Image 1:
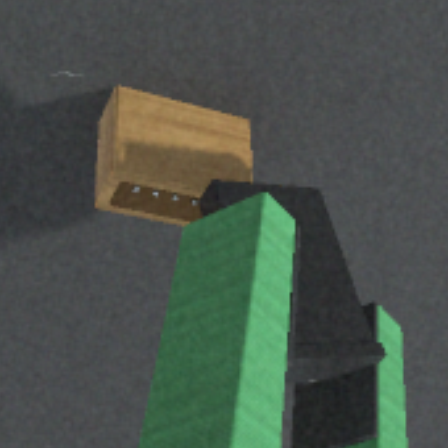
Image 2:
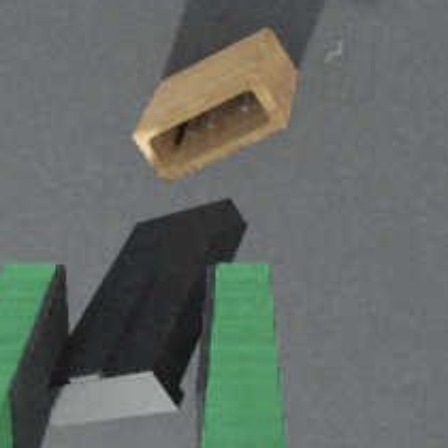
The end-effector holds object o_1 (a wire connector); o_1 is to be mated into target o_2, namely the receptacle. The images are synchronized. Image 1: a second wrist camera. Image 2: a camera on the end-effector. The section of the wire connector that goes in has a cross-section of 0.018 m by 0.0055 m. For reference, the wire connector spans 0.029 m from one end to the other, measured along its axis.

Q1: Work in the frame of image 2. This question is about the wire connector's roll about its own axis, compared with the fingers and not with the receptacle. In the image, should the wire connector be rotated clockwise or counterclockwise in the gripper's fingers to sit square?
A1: clockwise

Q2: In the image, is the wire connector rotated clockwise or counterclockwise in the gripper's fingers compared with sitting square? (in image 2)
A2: counterclockwise

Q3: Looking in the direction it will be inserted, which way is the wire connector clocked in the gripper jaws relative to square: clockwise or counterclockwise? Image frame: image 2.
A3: Counterclockwise

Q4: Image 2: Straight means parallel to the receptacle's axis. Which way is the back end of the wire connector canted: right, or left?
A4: It's canted left.

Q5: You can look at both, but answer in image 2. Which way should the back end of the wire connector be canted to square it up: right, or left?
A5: It should be canted right.

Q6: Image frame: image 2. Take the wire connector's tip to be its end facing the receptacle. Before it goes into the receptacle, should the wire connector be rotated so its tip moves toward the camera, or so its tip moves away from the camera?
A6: It should be rotated so its tip moves away from the camera.

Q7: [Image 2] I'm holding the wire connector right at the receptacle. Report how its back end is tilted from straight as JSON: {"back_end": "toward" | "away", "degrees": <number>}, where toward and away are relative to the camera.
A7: {"back_end": "away", "degrees": 10}

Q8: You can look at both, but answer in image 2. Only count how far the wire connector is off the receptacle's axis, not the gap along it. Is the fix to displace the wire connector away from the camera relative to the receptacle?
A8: No

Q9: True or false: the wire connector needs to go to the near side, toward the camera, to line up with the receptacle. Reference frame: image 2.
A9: True

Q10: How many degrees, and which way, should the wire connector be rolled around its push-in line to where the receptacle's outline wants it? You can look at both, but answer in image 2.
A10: 2° counterclockwise.

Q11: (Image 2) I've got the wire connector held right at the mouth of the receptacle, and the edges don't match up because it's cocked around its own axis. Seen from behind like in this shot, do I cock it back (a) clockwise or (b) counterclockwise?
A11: b
